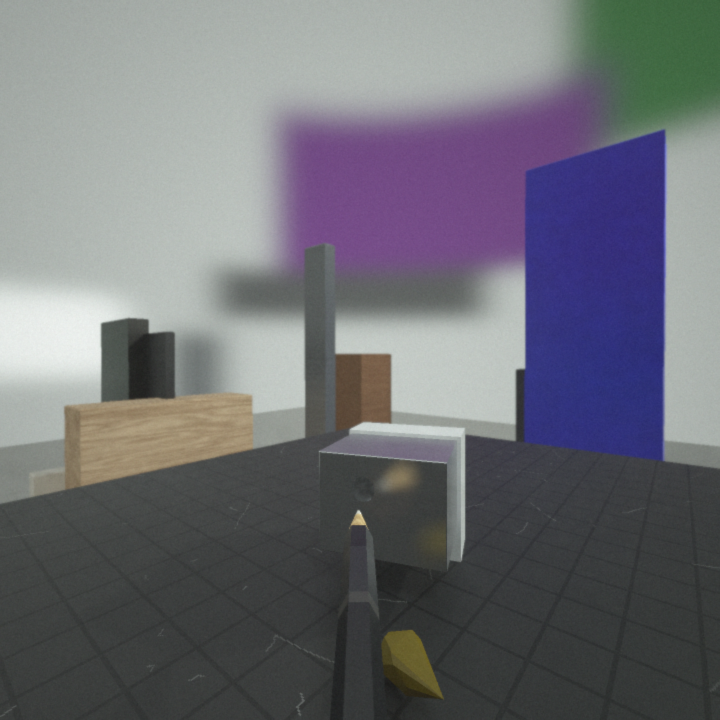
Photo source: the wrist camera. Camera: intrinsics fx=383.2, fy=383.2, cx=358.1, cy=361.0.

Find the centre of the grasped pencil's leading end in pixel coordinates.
(358, 511)
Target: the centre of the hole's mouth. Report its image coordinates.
(362, 489)
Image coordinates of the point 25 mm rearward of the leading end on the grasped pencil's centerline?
(358, 539)
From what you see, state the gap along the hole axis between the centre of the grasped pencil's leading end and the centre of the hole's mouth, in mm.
15.1
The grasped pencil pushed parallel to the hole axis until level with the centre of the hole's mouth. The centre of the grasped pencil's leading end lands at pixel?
(369, 498)
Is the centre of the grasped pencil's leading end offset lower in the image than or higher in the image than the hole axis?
lower
